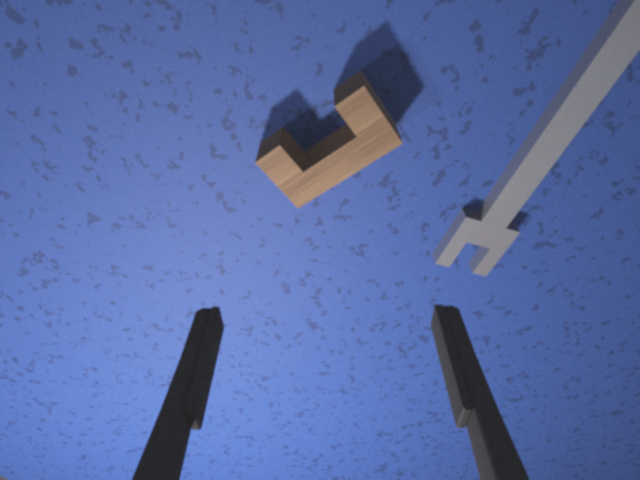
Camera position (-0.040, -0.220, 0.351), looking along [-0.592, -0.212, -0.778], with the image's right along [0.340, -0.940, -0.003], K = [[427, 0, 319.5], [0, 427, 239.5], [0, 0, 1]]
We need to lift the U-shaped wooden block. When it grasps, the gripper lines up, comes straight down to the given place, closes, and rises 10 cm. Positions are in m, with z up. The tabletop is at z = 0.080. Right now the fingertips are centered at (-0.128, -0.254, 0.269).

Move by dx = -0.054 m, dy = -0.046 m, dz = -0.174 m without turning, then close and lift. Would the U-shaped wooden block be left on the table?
Yes

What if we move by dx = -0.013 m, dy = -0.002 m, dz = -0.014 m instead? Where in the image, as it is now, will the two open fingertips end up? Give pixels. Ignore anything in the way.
(228, 309) and (409, 307)

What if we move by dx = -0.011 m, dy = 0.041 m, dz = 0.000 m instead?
(72, 306) and (285, 304)

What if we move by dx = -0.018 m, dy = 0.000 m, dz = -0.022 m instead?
(224, 300) and (396, 298)

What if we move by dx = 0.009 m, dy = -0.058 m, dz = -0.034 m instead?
(398, 265) and (564, 263)

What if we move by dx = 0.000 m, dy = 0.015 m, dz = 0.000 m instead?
(170, 304) and (385, 301)

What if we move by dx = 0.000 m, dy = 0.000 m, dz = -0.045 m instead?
(243, 224) and (407, 222)

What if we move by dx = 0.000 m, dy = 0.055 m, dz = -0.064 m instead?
(108, 154) and (268, 152)
